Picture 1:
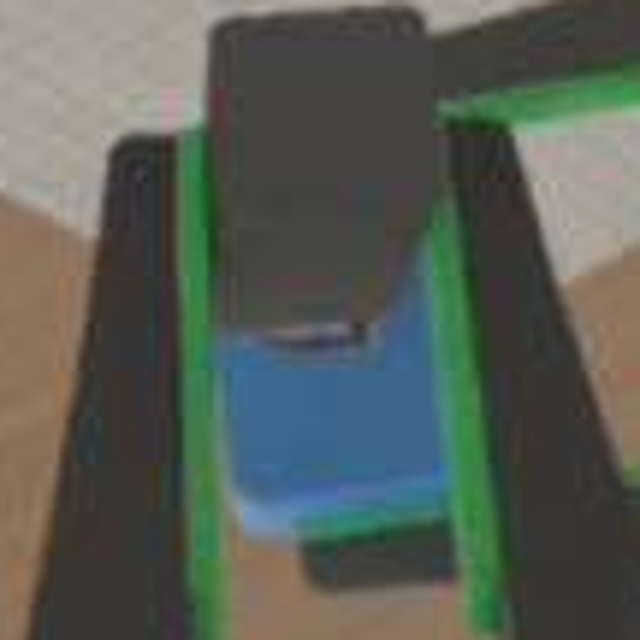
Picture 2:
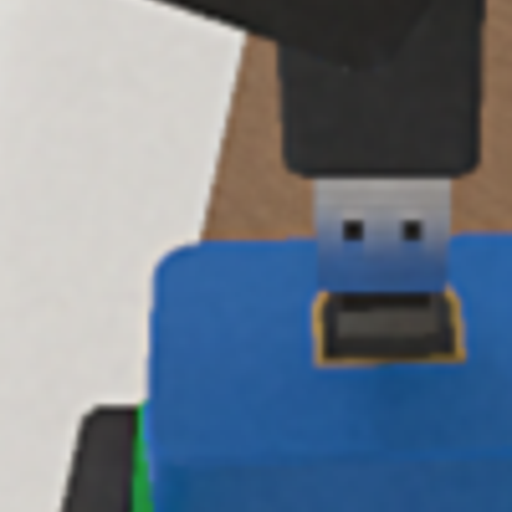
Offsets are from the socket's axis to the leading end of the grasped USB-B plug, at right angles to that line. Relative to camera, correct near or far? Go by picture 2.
Near
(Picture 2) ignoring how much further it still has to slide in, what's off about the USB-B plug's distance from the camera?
it's too far
